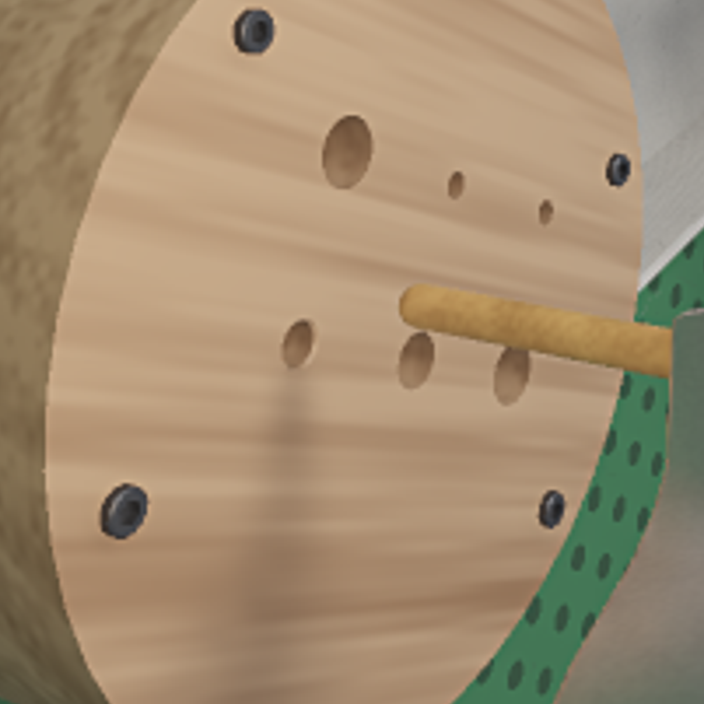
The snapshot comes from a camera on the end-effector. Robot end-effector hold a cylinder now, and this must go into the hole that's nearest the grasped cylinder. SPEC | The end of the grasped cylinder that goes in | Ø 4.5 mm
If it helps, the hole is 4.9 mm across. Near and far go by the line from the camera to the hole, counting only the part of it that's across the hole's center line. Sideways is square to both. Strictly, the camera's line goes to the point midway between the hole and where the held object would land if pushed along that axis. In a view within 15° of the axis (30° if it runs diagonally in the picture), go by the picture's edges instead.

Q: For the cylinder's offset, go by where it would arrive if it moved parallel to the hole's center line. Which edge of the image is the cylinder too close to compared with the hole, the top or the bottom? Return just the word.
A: top
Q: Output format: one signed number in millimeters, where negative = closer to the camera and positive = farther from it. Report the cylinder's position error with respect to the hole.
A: -3.3
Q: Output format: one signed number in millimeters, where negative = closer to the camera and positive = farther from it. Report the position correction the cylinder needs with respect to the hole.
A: 3.3
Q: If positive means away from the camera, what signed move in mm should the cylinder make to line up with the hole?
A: +3.3 mm
